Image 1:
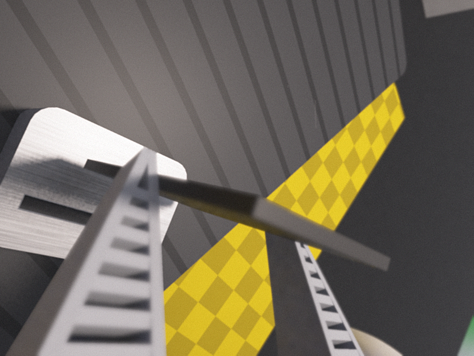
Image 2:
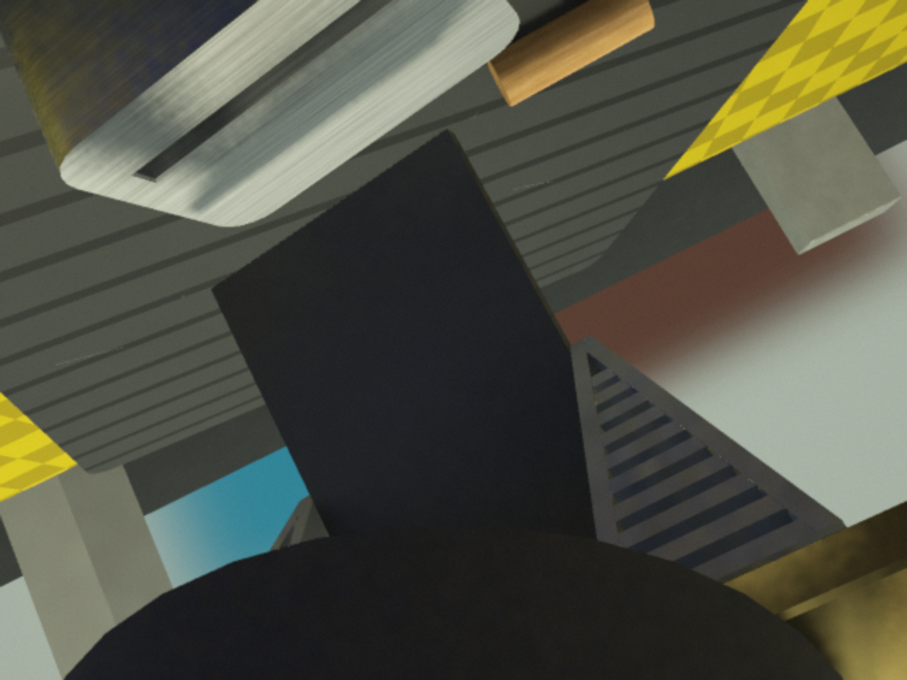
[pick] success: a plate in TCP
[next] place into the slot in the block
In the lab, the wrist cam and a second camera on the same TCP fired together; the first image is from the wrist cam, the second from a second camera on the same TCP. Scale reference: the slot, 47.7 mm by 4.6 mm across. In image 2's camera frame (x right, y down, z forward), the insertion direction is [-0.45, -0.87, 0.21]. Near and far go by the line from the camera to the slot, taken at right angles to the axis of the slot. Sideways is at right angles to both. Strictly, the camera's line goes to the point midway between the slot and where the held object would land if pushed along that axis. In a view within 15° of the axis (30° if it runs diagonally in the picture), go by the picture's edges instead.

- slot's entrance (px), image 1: [95, 221]
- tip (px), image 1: [148, 187]
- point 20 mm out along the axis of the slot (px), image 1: [114, 237]
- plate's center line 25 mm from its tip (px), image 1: [186, 198]
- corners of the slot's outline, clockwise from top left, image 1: [25, 194], [153, 230], [149, 241], [19, 208]
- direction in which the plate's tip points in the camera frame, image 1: [-0.65, -0.11, 0.75]
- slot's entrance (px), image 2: [271, 82]
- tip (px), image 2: [327, 213]
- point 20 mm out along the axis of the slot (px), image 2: [333, 205]
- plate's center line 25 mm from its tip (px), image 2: [400, 354]
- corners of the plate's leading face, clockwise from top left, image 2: [210, 288], [446, 127], [453, 132], [221, 289]
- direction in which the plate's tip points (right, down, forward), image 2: [-0.46, -0.87, 0.17]
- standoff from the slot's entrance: 12.2 mm
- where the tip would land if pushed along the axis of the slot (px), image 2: [295, 148]
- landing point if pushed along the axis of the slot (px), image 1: [135, 181]
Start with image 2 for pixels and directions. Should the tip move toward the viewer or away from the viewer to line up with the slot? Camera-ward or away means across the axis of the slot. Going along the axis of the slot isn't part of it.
toward
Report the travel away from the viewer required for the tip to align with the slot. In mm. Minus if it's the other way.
-20.2
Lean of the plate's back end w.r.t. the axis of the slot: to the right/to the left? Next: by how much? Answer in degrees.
1 deg right
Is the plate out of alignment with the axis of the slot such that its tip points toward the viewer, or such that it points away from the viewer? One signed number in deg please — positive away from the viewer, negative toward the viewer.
-3
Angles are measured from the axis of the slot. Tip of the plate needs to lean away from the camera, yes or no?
Yes
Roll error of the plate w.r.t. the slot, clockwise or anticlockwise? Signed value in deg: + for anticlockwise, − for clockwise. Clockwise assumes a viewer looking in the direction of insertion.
0
